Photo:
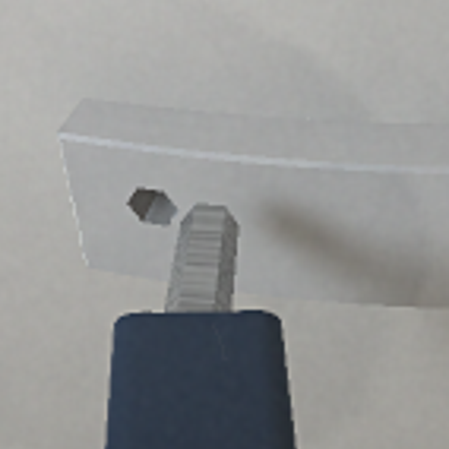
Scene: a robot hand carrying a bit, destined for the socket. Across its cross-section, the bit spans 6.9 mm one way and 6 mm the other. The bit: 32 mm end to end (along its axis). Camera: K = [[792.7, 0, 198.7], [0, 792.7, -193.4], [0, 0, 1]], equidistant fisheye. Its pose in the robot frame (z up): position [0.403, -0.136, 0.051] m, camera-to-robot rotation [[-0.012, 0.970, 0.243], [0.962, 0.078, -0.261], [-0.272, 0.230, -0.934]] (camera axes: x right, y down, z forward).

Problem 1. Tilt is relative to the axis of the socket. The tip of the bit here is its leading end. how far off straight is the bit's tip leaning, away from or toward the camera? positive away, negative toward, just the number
+7.9°

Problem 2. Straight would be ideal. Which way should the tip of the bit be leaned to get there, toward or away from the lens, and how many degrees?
Toward the lens, 7.9°

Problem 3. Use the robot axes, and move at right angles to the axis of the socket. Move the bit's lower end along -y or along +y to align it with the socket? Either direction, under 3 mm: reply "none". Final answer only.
-y

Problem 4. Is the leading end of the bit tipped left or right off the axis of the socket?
left

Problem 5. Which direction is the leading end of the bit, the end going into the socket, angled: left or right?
left

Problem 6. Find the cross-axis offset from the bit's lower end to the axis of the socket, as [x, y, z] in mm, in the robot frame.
[7.8, -10.1, 0.0]

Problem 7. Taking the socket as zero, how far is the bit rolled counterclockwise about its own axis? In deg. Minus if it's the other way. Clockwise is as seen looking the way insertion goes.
-4.8

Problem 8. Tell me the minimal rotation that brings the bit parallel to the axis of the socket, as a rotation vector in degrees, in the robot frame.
[10, 5, 0]

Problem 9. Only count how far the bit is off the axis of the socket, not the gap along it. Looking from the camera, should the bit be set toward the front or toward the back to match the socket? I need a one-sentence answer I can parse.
It should be set toward the back.

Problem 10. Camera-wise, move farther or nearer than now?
Farther
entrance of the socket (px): (152, 207)
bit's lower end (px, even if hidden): (210, 221)
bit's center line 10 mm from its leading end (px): (202, 276)
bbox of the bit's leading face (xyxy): [186, 204, 233, 238]
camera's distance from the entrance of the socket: 11.2 cm
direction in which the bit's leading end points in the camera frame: [0.09, -0.16, 0.98]
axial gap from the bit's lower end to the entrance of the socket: 8.4 mm
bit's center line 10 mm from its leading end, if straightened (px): (186, 279)
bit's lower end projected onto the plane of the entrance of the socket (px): (227, 179)
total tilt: 11.6°
